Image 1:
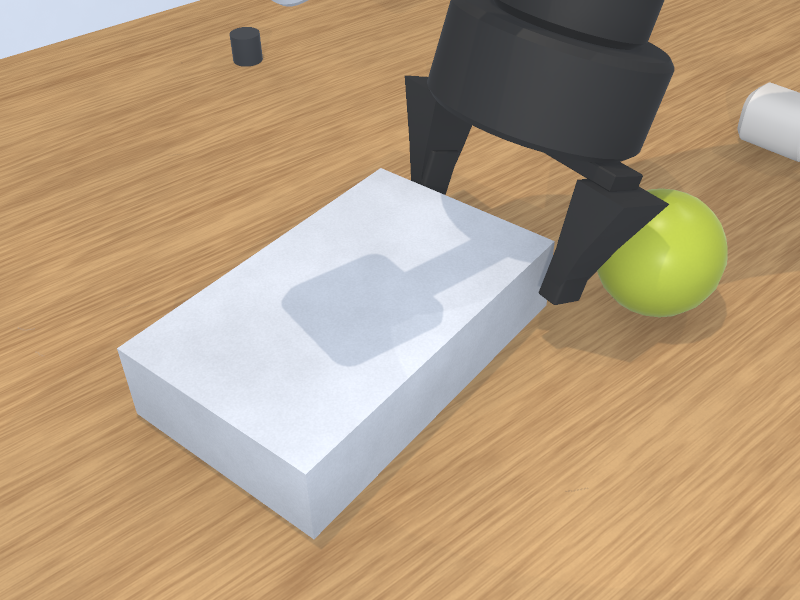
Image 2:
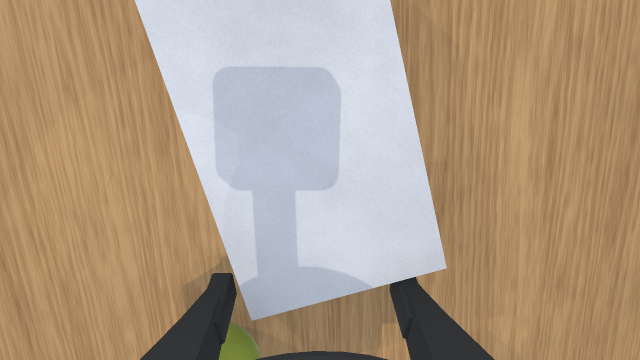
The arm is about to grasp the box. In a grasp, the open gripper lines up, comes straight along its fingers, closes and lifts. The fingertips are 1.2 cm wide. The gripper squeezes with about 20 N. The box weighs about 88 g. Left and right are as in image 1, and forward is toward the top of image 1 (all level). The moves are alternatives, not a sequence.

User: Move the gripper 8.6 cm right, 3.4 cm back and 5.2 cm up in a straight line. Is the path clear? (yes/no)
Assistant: yes

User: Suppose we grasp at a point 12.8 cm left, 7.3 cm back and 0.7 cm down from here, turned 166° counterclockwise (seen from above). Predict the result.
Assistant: It slips out as the fingers close.

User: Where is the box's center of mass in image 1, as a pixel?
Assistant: (352, 324)
